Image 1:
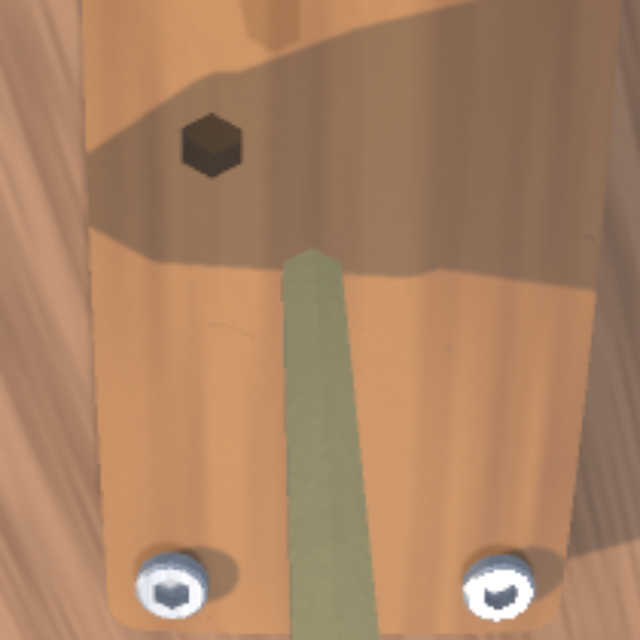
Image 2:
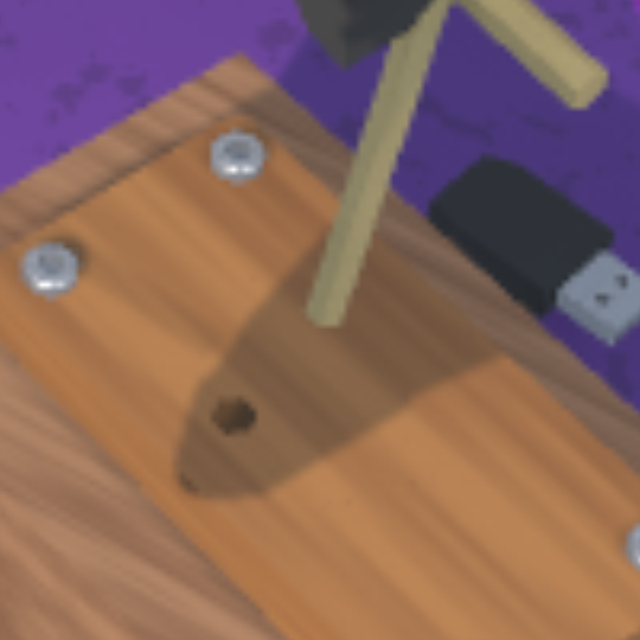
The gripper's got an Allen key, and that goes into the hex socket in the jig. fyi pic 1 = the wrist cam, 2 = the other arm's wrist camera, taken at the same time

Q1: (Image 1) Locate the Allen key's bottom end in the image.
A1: [311, 275]
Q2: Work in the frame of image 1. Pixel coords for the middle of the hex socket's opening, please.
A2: [211, 145]
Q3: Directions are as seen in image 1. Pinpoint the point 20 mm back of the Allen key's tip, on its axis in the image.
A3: [323, 461]
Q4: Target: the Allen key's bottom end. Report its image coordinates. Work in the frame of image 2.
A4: [324, 313]
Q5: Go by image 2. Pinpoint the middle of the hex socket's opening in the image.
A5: [233, 416]
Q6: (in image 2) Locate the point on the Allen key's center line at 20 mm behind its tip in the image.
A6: [366, 187]
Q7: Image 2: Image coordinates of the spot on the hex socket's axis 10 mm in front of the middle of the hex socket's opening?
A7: [245, 358]
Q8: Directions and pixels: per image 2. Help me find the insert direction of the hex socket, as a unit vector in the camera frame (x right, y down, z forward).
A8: [-0.05, 0.54, 0.84]
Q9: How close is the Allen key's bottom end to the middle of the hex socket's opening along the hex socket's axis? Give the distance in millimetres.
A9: 15.0 mm
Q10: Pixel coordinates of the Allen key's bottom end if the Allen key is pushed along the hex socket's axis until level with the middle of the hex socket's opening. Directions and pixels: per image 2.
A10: [303, 402]
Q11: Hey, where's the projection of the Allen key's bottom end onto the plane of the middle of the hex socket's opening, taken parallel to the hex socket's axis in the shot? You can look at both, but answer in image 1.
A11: [309, 187]
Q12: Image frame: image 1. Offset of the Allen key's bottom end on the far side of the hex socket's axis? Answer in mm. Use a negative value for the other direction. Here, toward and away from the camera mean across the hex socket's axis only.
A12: 2.6
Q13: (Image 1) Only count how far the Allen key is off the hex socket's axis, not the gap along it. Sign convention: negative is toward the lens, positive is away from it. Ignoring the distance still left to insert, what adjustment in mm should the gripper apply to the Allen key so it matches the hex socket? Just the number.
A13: -2.6
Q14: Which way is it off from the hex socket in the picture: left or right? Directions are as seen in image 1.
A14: Right
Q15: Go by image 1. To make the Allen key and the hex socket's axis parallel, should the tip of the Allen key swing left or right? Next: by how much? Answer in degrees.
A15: 1° right
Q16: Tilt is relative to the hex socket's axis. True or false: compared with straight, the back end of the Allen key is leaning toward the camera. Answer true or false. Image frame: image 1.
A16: false
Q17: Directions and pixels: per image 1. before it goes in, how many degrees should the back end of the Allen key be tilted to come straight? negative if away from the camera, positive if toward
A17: +3°
